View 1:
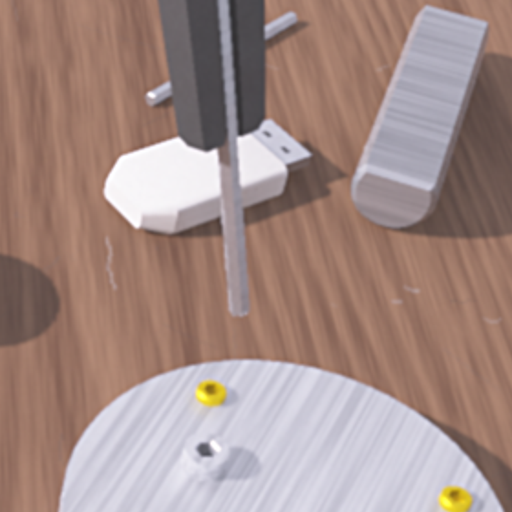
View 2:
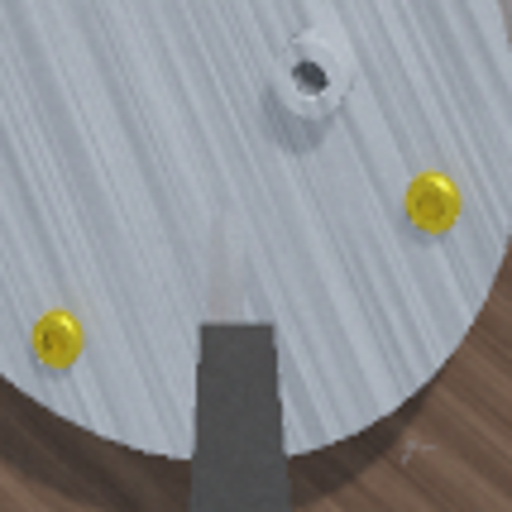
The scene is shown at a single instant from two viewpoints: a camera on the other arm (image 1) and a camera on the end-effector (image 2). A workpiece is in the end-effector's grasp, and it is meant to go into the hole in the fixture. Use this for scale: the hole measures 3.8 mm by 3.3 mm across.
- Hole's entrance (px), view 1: (207, 449)
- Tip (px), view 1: (239, 311)
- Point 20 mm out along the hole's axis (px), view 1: (230, 363)
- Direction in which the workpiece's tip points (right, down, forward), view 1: [0.15, 0.81, 0.56]
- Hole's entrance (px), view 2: (308, 79)
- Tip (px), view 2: (226, 228)
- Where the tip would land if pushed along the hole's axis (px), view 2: (326, 92)
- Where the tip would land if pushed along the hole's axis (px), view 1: (204, 439)
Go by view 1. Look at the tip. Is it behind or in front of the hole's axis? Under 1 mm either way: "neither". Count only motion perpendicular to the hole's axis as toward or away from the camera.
Behind
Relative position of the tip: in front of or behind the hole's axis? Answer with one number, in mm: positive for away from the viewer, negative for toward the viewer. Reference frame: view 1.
1.9
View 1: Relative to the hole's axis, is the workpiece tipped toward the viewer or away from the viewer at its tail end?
Away
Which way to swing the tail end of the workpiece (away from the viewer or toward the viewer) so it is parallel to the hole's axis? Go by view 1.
Toward
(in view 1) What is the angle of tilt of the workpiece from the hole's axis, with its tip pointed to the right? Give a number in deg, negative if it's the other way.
17
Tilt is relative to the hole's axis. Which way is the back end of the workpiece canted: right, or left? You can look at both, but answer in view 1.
It's canted left.
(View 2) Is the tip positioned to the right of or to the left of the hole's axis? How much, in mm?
1.8 mm right
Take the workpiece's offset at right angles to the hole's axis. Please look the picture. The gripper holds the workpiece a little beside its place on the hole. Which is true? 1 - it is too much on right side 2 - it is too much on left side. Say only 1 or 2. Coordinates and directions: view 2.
1
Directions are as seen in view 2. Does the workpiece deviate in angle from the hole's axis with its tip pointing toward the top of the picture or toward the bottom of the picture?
Down
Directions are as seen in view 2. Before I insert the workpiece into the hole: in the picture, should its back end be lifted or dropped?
Dropped
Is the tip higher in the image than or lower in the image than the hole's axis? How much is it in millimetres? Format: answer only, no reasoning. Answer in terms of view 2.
1.0 mm lower
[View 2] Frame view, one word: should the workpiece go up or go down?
up
